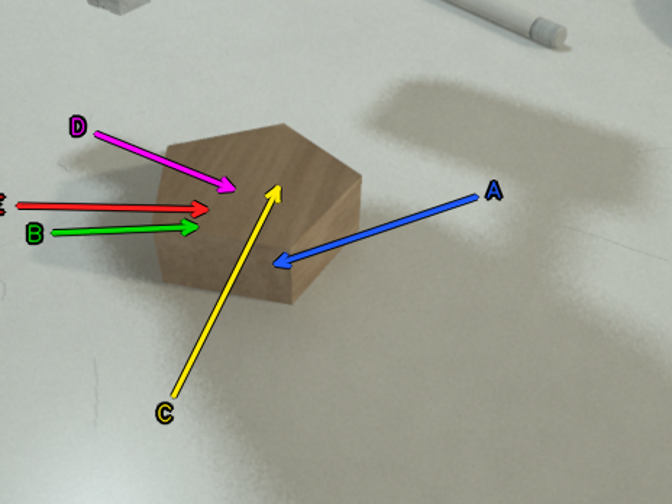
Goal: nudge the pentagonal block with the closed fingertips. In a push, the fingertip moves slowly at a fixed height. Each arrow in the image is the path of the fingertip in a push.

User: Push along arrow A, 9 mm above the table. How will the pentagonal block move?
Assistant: It slides, and turns clockwise by about 20° (seen from above).
